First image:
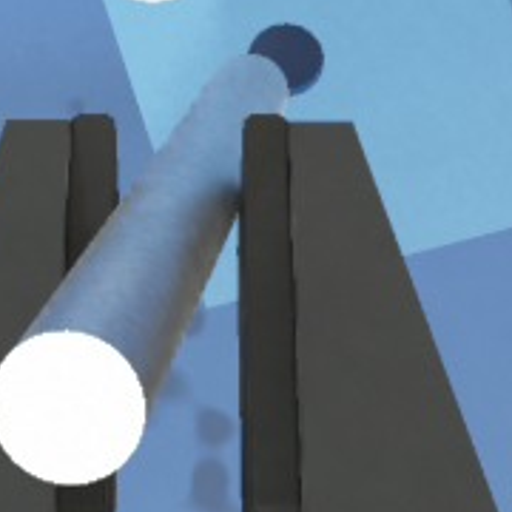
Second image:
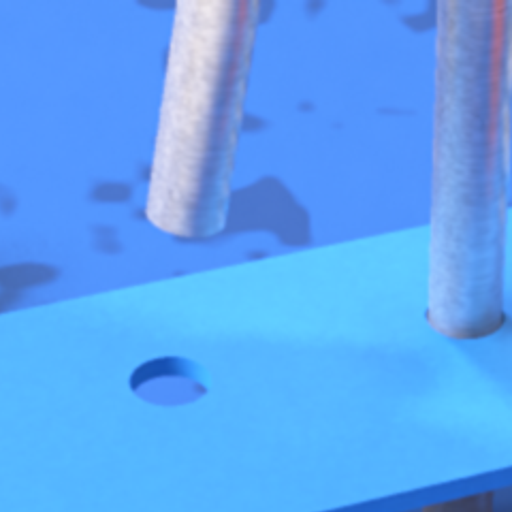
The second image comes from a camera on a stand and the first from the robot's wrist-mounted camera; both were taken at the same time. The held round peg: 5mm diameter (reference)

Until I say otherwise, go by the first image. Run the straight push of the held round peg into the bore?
Not yet. Tilt the held round peg's tail end 4 degrees right and 9 degrees farther from the camera, pivoting on its tip. Shift the held round peg 2.4 mm right and 1.3 mm farther from the camera. Then push it straight in.
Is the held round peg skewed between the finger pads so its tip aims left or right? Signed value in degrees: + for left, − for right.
-7
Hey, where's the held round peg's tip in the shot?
(248, 92)
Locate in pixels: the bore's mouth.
(285, 60)
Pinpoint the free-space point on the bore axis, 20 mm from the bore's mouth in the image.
(285, 161)
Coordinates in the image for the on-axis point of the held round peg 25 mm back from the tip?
(205, 168)
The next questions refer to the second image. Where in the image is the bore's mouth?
(170, 381)
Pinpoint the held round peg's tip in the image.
(186, 216)
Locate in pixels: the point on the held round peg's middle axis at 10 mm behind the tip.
(208, 76)
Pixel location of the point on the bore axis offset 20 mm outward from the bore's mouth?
(160, 120)
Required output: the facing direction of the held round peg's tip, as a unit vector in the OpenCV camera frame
[-0.21, 0.79, 0.58]
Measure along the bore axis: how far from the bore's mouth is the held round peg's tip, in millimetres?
11.3 mm
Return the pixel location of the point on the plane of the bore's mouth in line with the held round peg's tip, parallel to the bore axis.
(190, 358)
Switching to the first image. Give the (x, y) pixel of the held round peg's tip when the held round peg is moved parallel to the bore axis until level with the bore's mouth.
(251, 40)
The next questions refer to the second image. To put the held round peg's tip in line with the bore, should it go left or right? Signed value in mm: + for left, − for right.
1.4
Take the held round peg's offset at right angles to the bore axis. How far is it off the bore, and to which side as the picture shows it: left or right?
1.4 mm to the right
